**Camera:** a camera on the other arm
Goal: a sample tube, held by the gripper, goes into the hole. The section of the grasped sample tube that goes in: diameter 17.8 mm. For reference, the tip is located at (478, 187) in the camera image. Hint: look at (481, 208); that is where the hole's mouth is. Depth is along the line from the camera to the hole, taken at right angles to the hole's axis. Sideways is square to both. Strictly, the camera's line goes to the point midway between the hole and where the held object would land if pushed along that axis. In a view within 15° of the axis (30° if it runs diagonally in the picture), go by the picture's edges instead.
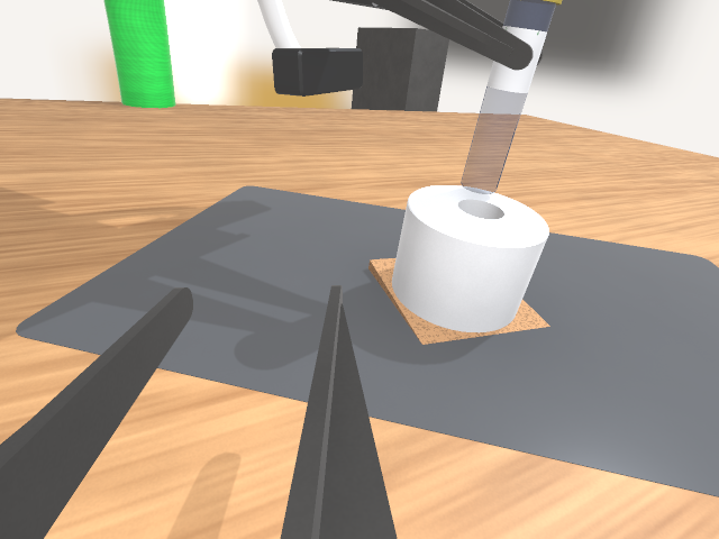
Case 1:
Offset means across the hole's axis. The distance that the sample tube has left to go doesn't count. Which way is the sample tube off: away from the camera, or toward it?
away
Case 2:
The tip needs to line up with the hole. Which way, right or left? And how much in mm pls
right, 4 mm
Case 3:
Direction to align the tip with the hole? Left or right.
right
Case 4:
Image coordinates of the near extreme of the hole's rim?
(478, 217)
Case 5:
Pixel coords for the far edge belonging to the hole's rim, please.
(483, 201)
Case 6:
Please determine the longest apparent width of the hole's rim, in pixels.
48 px
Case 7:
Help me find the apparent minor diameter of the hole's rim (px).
17 px
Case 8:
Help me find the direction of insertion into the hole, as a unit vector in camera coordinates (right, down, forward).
[-0.12, 0.84, 0.53]
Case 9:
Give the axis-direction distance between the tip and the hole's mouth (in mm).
3 mm
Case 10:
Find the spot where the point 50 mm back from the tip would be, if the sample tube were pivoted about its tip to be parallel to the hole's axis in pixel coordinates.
(509, 80)
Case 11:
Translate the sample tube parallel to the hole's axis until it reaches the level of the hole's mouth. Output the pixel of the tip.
(476, 193)
